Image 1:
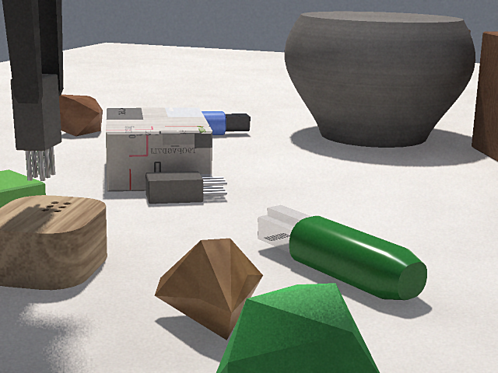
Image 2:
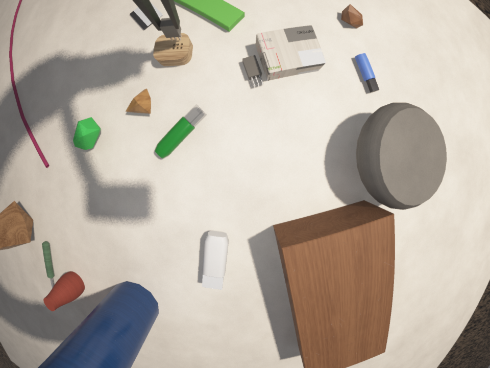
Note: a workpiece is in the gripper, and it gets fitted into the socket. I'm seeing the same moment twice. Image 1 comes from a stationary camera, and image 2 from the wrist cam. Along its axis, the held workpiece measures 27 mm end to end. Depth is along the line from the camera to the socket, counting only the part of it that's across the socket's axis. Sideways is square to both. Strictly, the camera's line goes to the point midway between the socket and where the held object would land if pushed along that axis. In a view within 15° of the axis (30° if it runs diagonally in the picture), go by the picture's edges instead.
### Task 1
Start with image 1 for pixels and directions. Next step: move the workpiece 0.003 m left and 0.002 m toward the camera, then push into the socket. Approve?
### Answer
No. That move goes the wrong way. Shift the workpiece 0.003 m right and 0.002 m toward the camera. Then push it straight in.
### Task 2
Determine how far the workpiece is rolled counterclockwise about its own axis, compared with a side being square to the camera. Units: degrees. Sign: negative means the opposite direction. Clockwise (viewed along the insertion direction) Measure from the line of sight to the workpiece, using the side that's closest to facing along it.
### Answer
-24
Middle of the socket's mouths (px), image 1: (55, 206)
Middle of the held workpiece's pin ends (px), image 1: (41, 177)
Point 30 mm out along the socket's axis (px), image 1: (51, 95)
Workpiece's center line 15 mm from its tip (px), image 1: (37, 121)
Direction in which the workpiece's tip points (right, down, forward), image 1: [0.01, 0.97, 0.25]
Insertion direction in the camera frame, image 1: [-0.02, 0.96, 0.27]
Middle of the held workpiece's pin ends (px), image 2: (176, 38)
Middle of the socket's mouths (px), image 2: (177, 46)
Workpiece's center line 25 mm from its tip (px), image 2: (168, 23)
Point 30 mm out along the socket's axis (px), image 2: (166, 30)
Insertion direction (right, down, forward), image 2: [0.00, -0.15, 0.99]
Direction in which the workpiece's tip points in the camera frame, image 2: [-0.02, -0.11, 0.99]
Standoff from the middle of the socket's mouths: 0.008 m
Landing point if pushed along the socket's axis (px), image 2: (178, 42)
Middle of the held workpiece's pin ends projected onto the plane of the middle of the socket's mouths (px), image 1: (42, 204)
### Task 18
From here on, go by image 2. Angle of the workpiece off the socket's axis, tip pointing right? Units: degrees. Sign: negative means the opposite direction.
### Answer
-2
